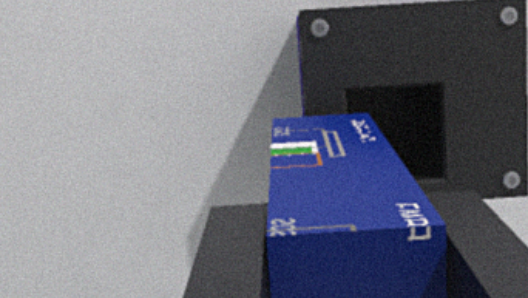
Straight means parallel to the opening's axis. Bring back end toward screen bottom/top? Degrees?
Toward screen top, 4°
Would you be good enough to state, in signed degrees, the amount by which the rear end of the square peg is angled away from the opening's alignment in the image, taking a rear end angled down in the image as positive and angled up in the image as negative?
+4°
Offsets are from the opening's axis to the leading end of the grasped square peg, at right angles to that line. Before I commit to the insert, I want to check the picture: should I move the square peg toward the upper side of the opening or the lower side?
Move it toward the upper side in the picture.
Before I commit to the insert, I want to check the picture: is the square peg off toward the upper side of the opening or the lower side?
It's off toward the lower side in the picture.
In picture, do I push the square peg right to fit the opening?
Yes
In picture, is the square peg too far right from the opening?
No
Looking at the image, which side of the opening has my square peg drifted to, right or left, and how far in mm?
Left, 22.0 mm
